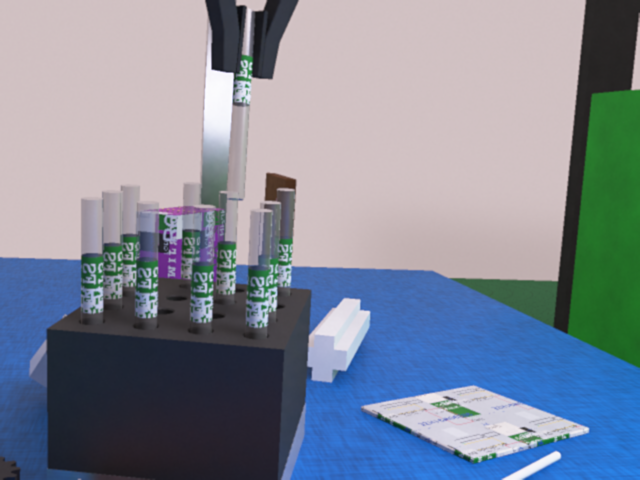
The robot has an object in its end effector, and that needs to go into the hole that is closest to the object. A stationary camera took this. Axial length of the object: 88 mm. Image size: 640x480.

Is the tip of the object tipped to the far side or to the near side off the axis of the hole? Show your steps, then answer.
If it were straight, the object would be seen about 82° from end-on
It's seen about 98° from end-on
Its back end leans 98 - 82 = 16° to the far side, so its tip points to the near side
Answer: Near side

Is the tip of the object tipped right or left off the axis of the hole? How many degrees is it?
1° left

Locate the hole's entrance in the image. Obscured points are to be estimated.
[235, 289]

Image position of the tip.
[235, 199]

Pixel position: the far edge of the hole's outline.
[235, 287]

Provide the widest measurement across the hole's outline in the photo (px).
20

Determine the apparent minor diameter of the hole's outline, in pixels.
5

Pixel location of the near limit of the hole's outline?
[235, 292]

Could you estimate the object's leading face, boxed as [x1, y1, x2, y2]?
[227, 198, 243, 200]

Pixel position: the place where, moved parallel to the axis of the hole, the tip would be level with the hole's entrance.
[231, 291]

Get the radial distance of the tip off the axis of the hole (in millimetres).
3.2
